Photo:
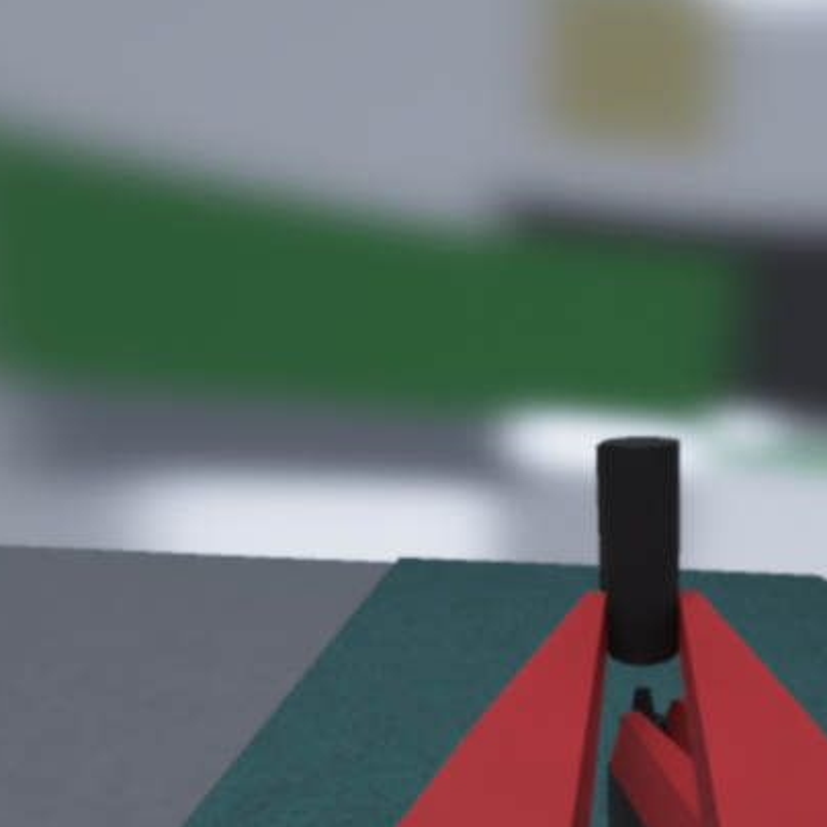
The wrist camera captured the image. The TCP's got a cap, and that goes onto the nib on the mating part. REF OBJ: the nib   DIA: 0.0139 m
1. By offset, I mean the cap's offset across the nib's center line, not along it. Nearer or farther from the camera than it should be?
nearer

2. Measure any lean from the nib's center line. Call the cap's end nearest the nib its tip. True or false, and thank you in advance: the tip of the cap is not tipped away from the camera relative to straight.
False

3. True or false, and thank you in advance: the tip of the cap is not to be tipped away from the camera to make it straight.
True

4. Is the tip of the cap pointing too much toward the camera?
No
